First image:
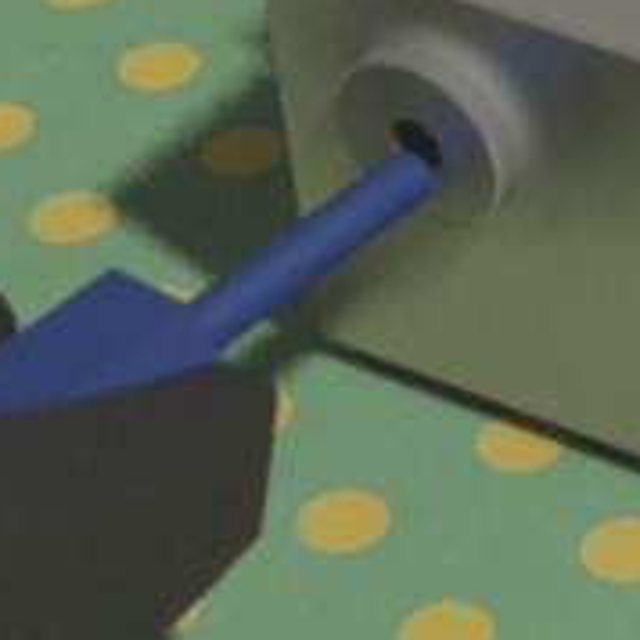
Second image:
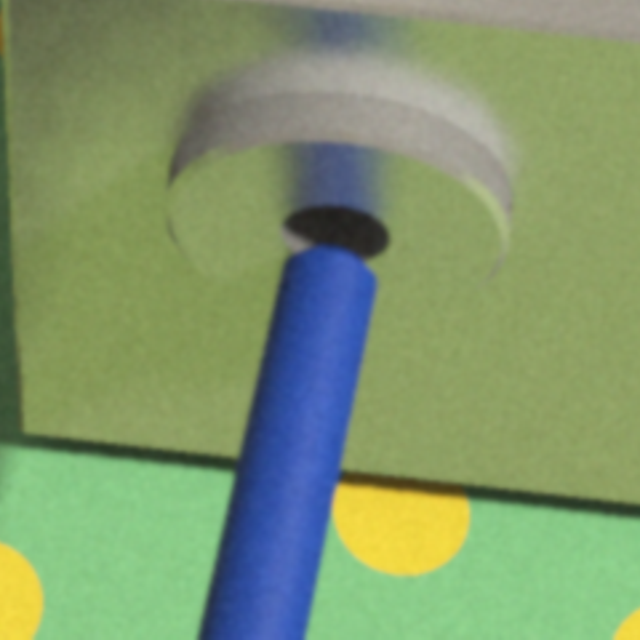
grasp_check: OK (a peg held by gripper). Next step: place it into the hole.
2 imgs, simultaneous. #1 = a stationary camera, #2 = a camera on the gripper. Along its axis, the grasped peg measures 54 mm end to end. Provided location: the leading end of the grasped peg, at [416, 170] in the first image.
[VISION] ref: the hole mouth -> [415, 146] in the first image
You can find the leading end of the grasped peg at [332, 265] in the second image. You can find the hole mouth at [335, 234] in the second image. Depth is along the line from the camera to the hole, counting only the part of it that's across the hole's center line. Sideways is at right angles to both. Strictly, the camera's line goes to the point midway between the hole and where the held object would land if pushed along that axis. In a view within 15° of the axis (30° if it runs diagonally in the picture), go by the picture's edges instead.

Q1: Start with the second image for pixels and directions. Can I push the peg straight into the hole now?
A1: Not yet. Swing the peg's rear end 6° right, pivoting on its leading end. Shift the peg 2.4 mm to the near side. Then guide it straight in.
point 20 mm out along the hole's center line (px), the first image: [271, 272]
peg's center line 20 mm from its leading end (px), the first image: [253, 290]
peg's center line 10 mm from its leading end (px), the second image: [294, 440]
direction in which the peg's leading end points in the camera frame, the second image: [0.21, -0.75, 0.63]
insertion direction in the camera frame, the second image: [0.11, -0.76, 0.64]
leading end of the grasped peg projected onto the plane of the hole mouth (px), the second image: [332, 259]
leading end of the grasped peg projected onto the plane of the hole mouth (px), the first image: [418, 168]

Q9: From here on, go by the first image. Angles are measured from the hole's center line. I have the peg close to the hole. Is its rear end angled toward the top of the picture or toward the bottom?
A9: Top

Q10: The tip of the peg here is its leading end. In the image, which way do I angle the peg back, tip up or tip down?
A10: Tip up
